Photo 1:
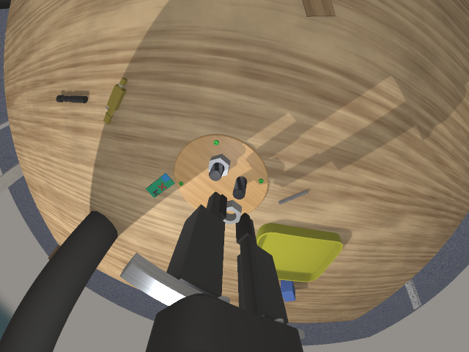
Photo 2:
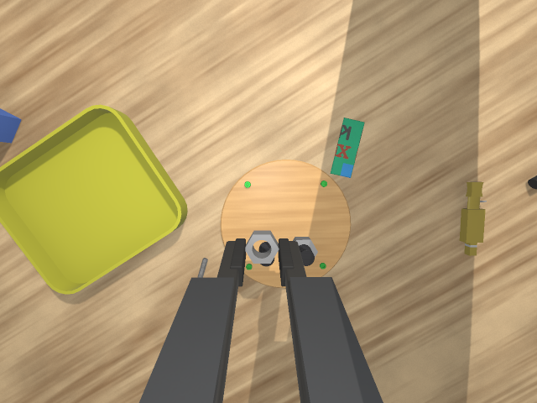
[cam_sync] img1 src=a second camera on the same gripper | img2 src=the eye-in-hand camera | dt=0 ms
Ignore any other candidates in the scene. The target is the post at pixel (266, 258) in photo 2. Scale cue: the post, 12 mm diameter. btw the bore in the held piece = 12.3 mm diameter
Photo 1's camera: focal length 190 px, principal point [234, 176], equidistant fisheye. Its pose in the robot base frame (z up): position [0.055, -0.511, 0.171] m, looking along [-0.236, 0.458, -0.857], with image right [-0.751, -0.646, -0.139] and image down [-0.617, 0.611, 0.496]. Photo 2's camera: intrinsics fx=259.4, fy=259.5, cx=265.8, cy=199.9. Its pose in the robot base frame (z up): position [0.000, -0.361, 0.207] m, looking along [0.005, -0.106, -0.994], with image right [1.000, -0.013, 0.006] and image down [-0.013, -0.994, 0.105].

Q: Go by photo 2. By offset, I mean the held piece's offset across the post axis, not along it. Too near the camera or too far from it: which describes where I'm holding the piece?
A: Too near the camera.
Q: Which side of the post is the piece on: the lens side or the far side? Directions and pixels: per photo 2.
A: the lens side
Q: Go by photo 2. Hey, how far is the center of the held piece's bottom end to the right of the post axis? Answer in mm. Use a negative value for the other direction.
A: -2.8
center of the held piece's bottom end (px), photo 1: [230, 208]
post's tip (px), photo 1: [238, 194]
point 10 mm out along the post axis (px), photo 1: [237, 201]
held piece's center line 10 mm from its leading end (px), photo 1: [229, 215]
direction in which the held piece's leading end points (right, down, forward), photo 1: [0.08, -0.48, 0.87]
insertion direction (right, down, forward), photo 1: [0.14, -0.50, 0.86]
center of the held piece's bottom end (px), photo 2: [262, 244]
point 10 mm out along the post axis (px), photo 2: [266, 263]
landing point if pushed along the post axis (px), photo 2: [262, 241]
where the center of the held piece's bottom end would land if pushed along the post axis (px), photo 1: [231, 203]
